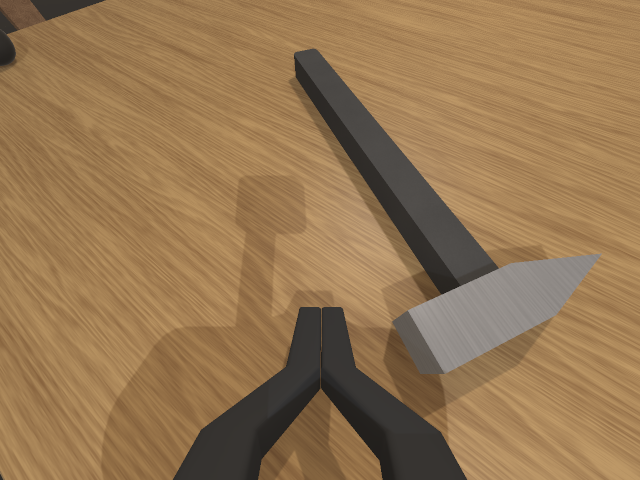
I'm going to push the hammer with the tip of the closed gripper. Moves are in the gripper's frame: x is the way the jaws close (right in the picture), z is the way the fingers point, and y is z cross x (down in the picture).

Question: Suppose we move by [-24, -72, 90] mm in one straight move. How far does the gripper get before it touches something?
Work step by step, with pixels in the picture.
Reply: Path of the gripper's tip: [321, 318] to [285, 134]
Height above the table: 15 mm to 19 mm
Nothing is in the way.
Answer: All the way
